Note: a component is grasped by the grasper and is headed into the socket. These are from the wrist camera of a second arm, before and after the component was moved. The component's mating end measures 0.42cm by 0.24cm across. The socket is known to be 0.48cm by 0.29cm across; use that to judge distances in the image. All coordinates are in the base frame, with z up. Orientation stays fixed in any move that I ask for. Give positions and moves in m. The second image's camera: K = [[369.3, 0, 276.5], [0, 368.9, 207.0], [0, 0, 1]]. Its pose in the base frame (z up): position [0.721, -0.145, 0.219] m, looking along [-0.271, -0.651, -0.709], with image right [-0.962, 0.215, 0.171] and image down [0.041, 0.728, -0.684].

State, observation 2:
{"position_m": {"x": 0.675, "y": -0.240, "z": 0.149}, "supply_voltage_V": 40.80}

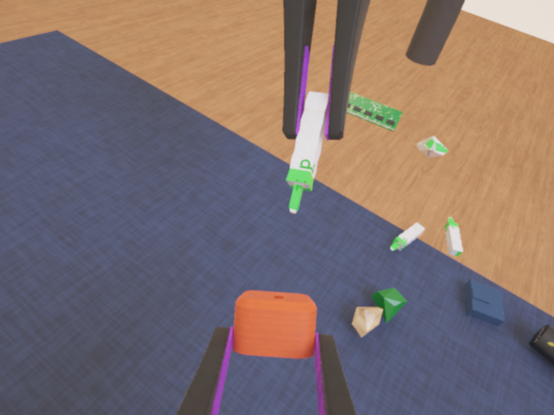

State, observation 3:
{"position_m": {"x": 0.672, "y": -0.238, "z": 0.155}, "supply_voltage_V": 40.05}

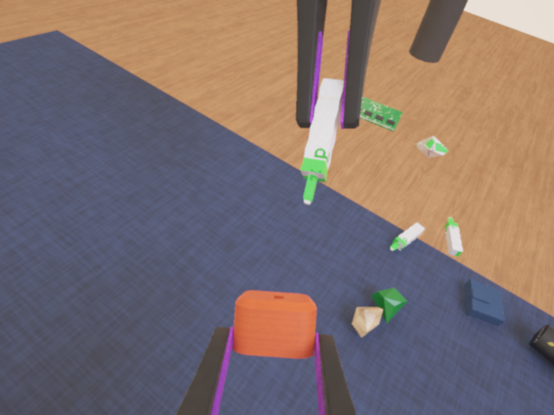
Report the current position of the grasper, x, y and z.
{"x": 0.672, "y": -0.238, "z": 0.155}
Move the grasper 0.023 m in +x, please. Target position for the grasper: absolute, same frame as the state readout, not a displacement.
{"x": 0.695, "y": -0.238, "z": 0.155}
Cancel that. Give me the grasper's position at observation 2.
{"x": 0.675, "y": -0.240, "z": 0.149}
